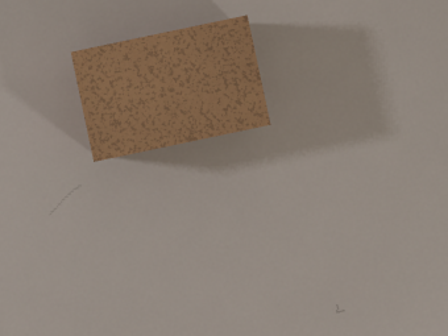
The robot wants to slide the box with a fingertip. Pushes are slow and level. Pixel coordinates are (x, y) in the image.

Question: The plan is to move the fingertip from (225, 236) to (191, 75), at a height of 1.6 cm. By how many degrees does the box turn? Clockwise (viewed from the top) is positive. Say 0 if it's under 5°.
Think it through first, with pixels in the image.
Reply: In the image, it goes mostly up.
The center of mass is at (167, 88).
The push's line passes right of the center of mass.
Pushing up, right of the center of mass, turns it counterclockwise.
Answer: -41
